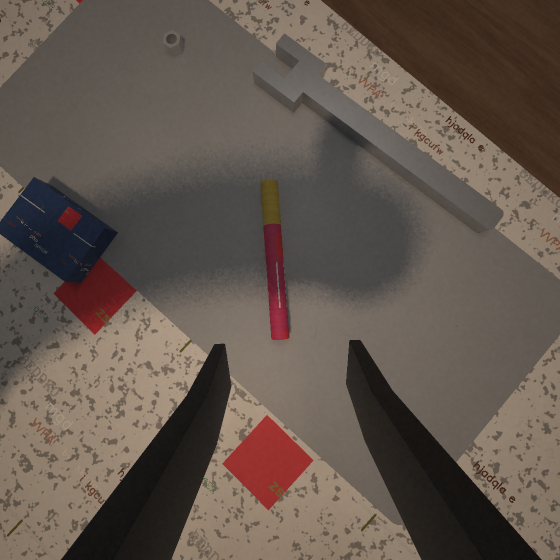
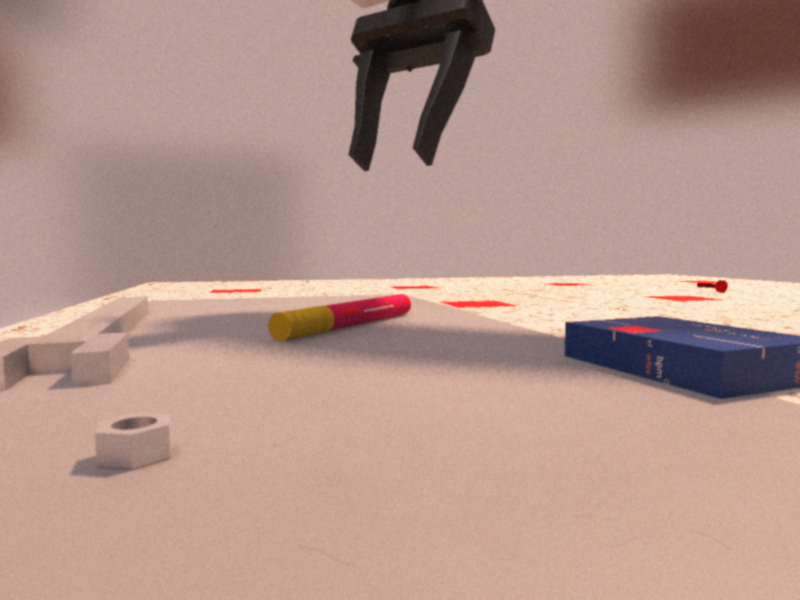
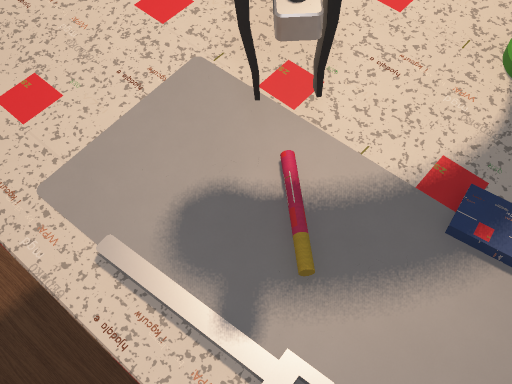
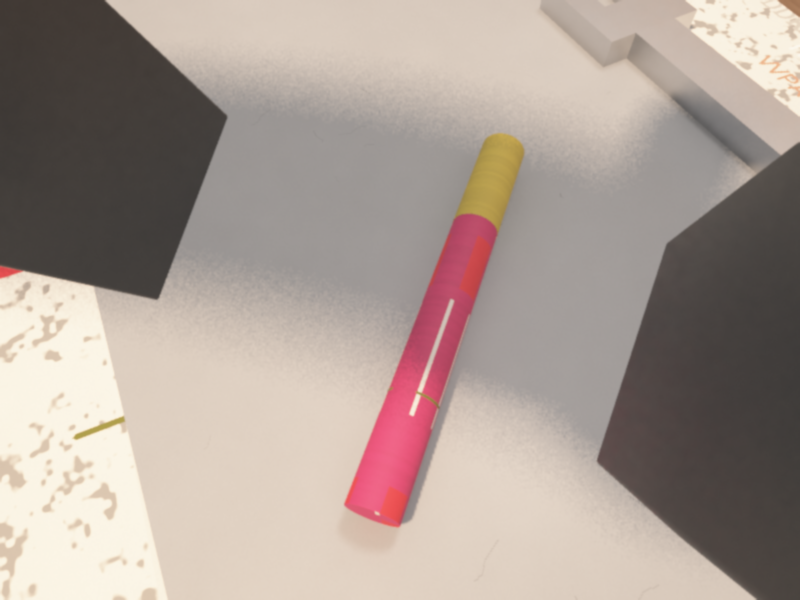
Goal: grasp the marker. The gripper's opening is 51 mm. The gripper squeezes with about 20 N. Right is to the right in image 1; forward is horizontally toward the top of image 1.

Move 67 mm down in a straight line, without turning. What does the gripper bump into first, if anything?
Nothing
